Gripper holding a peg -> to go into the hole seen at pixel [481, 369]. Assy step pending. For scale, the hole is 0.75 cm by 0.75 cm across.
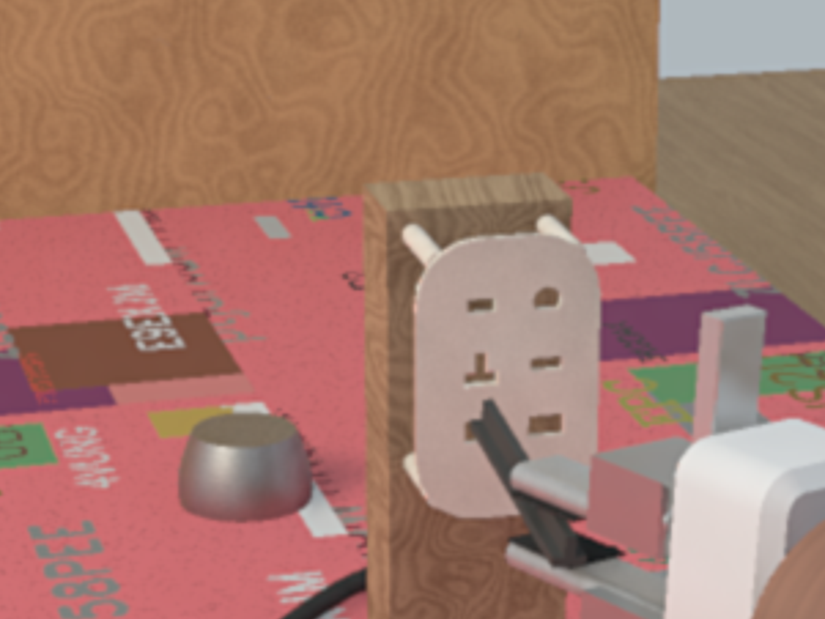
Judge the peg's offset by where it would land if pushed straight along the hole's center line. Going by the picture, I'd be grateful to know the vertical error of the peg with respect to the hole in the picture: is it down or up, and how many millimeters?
Down, 5.9 mm
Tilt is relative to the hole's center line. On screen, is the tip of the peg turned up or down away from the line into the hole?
up
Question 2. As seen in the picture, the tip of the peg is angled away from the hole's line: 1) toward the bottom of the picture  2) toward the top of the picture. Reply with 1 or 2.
2
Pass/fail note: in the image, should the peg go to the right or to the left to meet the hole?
To the right
